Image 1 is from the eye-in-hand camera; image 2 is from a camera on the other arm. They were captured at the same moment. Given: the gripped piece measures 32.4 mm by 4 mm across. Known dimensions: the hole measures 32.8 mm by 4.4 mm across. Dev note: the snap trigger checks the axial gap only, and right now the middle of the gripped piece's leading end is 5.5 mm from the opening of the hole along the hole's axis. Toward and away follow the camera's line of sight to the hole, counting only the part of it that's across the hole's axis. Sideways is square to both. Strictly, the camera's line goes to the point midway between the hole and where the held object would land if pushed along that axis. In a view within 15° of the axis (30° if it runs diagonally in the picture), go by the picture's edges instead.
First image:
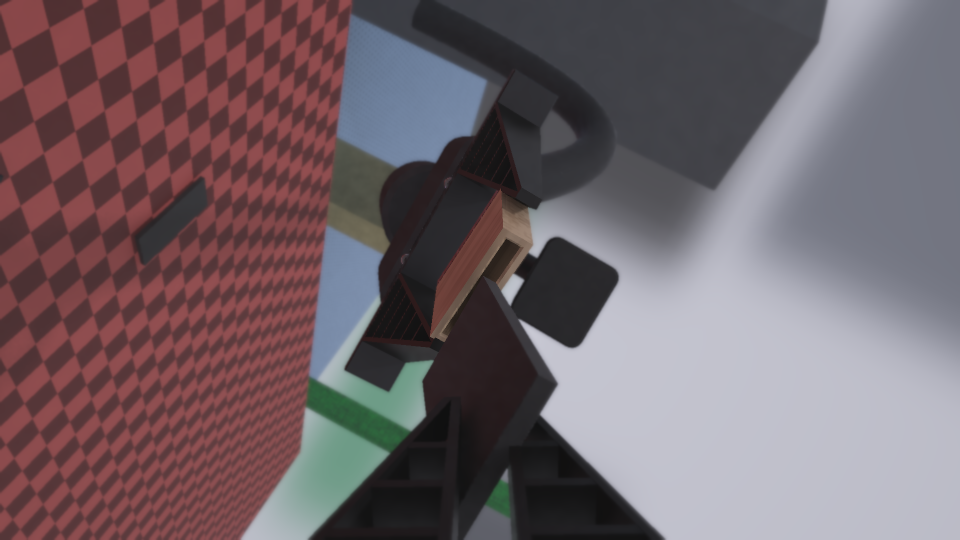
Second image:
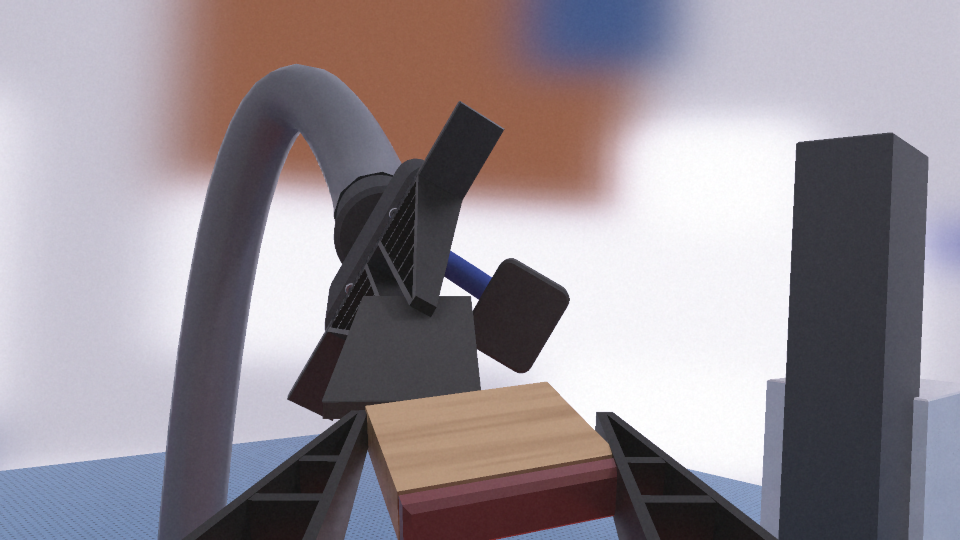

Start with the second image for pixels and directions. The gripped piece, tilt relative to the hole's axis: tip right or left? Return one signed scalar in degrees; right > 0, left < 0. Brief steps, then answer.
Tip at [402, 409]
50 mm back along its center line: [413, 328]
If it were straight, that would be at [363, 328]
The difference has a component of 44.0 px right
At about 3.77 px/mm, that's 44.0 / 3.77 = 11.7 mm
Its tail end leans asin(11.7 / 50) = 14° that way, so its tip points left
Answer: -14
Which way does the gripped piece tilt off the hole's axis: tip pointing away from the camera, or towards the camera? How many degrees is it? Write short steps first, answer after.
Tip at [402, 409]
50 mm back along its center line: [413, 328]
If it were straight, that would be at [363, 328]
The difference has a component of 21.8 px away from the camera
At about 3.45 px/mm, that's 21.8 / 3.45 = 6.3 mm
Its tail end leans asin(6.3 / 50) = 7° that way, so its tip points towards the camera
Answer: towards, 7 deg
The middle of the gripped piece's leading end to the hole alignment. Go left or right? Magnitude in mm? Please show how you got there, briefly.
Tip at [402, 409], hole at [459, 414]
Gap along the axis ≈ 5.5 mm
Pushed straight in, it lands at [408, 422]
Its miss has a component of 48.8 px left
Scale that way ≈ 5.11 px/mm
Offset = 48.8 / 5.11 = 9.5 mm
Answer: right, 9.5 mm
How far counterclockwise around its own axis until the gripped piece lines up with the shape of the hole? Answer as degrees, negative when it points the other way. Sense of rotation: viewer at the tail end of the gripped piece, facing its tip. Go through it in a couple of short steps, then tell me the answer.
Across its tip, its midline runs from [322, 410] to [482, 408]
Matched to the hole, that would run from [322, 411] to [482, 408]
So it's rolled about 1° counterclockwise
Answer: -1
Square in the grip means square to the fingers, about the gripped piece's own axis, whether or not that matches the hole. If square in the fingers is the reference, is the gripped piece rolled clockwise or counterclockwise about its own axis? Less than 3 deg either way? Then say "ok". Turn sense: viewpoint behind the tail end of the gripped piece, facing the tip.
clockwise
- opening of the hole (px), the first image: [480, 292]
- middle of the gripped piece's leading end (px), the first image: [458, 332]
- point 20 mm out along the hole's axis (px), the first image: [479, 330]
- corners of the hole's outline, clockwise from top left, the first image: [506, 239], [520, 247], [455, 341], [441, 334]
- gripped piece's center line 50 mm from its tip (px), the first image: [481, 406]
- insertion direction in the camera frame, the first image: [0.01, -0.43, 0.90]
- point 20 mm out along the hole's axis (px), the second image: [434, 375]
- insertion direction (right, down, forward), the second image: [0.31, 0.26, -0.92]
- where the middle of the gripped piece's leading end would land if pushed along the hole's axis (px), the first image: [459, 321]
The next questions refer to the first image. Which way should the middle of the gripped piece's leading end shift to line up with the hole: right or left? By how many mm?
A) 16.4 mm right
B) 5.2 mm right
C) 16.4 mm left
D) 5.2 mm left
B
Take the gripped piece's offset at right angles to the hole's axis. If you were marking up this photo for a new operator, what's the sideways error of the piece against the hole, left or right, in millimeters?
Left, 5.2 mm
